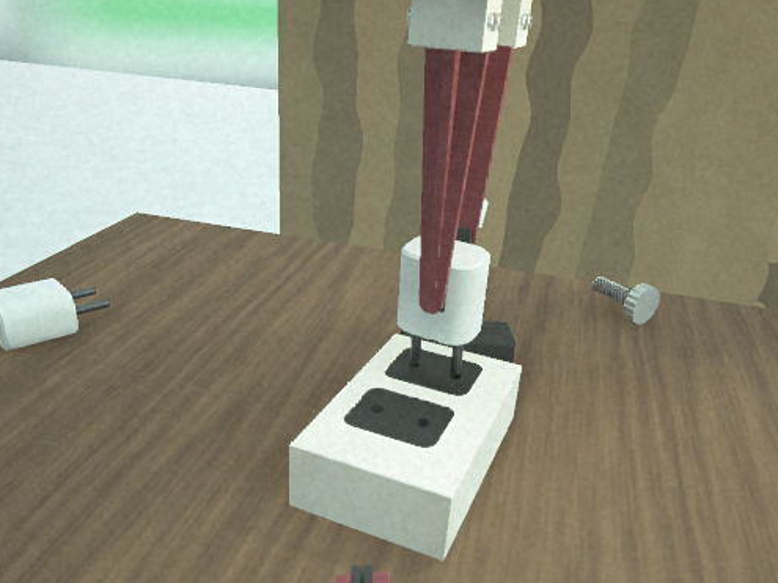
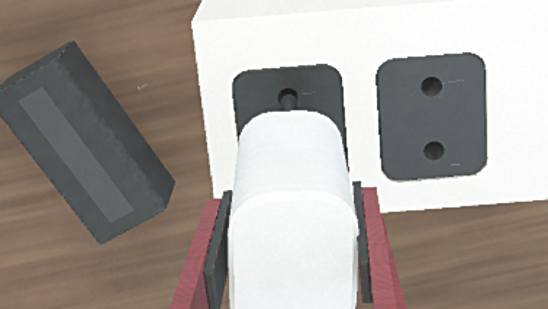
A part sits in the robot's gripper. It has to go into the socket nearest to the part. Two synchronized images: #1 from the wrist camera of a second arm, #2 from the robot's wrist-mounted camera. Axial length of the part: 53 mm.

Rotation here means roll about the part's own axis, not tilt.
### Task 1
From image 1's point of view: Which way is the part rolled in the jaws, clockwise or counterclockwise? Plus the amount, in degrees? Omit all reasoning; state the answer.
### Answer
clockwise, 6 degrees
